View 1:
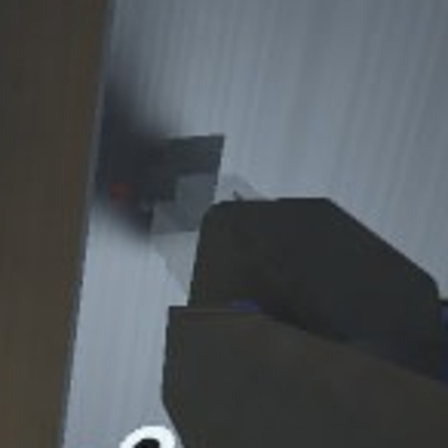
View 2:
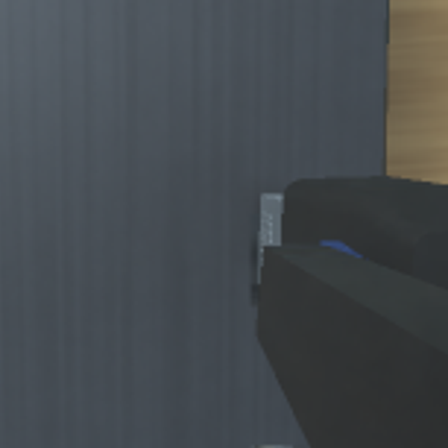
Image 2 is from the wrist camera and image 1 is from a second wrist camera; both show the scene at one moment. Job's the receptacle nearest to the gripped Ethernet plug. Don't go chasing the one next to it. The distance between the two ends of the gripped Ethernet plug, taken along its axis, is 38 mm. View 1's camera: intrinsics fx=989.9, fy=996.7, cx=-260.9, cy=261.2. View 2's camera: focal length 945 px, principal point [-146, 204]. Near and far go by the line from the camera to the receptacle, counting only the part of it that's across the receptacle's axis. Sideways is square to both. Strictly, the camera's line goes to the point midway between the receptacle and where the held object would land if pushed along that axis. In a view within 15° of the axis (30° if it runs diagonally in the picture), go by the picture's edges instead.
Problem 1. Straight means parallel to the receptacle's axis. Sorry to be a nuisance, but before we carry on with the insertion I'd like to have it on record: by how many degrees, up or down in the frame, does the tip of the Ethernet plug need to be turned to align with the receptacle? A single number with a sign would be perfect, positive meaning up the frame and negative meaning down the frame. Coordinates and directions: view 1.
-5.2°
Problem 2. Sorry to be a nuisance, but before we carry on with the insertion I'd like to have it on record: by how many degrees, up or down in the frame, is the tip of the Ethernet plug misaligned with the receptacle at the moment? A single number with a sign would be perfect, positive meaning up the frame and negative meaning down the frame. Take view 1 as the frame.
+5.2°
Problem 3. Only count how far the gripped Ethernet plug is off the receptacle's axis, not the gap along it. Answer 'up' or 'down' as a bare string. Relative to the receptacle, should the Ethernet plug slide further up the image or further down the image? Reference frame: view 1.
up
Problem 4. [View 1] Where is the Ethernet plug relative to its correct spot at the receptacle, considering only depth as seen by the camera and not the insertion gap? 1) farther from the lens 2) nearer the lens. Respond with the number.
1
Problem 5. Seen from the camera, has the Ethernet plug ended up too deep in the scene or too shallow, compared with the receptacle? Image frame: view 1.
Too deep
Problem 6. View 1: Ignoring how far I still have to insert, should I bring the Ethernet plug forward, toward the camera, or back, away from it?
I should bring it forward.
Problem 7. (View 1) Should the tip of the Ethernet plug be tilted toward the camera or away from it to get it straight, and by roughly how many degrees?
Toward the camera, 7.6°
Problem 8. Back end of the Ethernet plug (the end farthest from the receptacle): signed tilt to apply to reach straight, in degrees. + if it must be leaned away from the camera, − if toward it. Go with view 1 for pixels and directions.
7.6°
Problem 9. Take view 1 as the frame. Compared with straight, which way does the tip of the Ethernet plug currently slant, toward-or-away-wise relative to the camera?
Away from the camera
